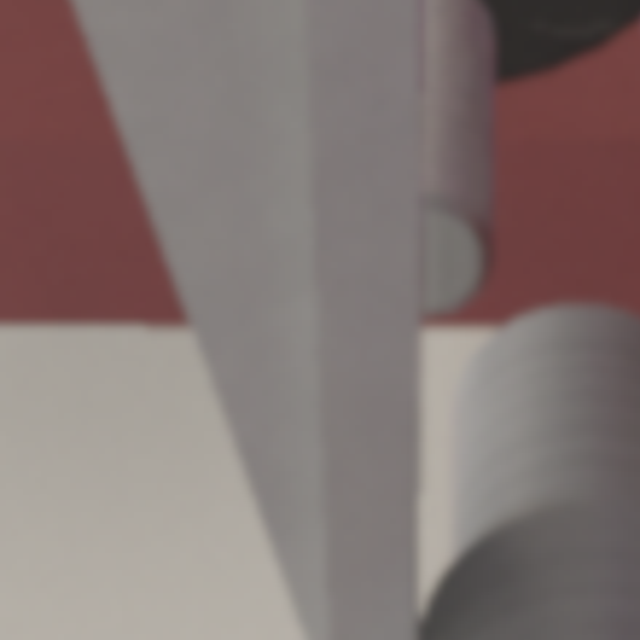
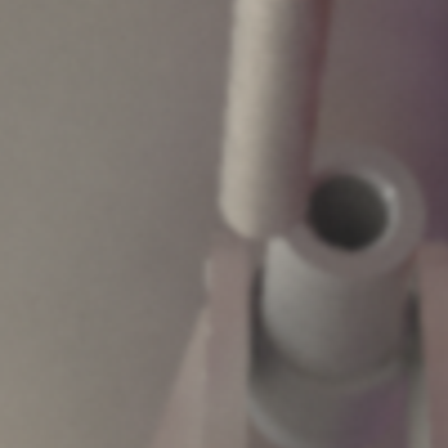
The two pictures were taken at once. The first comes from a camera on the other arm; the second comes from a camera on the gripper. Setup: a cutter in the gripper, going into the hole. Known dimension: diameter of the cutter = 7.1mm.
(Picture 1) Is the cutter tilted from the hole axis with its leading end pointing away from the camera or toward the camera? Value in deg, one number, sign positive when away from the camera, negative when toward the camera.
-4
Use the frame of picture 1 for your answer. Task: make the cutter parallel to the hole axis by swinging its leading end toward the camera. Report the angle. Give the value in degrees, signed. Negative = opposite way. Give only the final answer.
-4
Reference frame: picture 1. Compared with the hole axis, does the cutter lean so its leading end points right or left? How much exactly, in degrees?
0°
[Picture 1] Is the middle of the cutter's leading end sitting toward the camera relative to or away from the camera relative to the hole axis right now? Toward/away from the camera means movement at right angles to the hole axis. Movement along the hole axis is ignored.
toward
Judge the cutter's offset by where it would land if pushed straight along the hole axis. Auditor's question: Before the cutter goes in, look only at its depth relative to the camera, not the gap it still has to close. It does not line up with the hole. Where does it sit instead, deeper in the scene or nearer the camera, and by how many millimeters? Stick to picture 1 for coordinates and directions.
Nearer the camera, 4.9 mm
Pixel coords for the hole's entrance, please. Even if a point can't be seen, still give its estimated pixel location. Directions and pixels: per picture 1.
[576, 416]
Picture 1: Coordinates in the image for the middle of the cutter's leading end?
[428, 261]
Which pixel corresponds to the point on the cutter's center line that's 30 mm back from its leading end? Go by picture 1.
[436, 51]
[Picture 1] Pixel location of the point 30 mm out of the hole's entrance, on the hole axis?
[561, 150]
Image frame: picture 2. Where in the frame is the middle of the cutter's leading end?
[262, 206]
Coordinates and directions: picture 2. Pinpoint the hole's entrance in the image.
[349, 207]
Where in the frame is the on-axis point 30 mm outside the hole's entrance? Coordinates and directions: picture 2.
[382, 15]
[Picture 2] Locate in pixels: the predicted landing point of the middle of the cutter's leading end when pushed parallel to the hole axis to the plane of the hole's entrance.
[257, 251]
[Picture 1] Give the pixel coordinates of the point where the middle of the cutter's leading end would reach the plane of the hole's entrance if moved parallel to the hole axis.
[426, 337]
